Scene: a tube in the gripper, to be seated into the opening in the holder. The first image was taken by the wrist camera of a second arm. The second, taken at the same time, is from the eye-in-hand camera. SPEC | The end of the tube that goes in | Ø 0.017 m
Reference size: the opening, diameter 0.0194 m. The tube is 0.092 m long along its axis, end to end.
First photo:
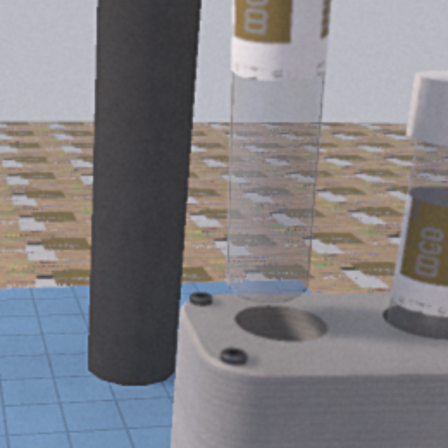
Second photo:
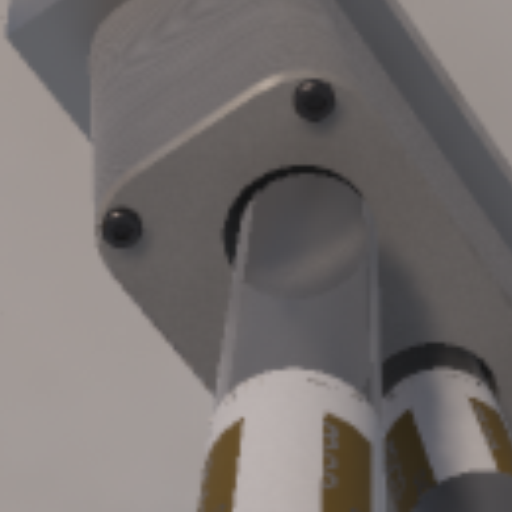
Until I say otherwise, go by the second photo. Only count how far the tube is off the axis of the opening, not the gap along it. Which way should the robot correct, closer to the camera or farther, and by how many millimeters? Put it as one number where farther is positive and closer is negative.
+3.7 mm
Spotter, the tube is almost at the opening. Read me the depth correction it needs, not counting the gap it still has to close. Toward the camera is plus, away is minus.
-3.7 mm
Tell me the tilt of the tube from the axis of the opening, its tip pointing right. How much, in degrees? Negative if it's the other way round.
9
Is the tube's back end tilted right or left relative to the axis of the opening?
left
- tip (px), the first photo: x=266, y=285
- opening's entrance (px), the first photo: x=281, y=322
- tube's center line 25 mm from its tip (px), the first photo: x=272, y=173
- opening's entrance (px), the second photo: x=297, y=233
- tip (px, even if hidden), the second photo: x=308, y=232
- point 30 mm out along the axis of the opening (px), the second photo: x=332, y=354
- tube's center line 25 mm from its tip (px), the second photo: x=302, y=335
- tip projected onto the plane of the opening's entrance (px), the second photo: x=300, y=206
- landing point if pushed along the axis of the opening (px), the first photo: x=263, y=318
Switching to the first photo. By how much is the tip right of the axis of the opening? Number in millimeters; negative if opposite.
-3.7
